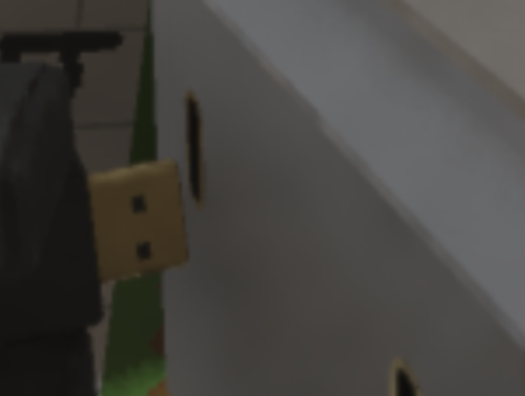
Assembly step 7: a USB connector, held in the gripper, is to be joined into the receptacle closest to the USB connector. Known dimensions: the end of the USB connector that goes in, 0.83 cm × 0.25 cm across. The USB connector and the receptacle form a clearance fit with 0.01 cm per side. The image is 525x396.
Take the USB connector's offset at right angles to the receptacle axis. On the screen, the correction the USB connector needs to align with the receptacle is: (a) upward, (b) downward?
(a) upward
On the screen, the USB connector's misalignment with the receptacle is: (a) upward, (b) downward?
(b) downward
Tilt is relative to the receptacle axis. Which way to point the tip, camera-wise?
Away from the camera.
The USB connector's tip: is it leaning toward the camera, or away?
toward
